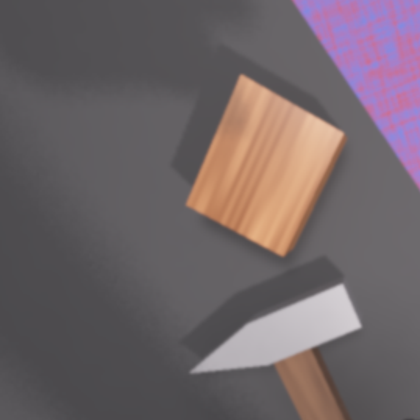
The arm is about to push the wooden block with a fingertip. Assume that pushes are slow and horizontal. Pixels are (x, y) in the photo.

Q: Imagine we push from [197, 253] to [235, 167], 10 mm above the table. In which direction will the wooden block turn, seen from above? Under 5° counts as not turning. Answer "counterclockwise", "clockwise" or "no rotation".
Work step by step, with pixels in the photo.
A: In the photo, it goes mostly up.
The center of mass is at [270, 170].
The push's line passes left of the center of mass.
Pushing up, left of the center of mass, turns it clockwise.
Answer: clockwise
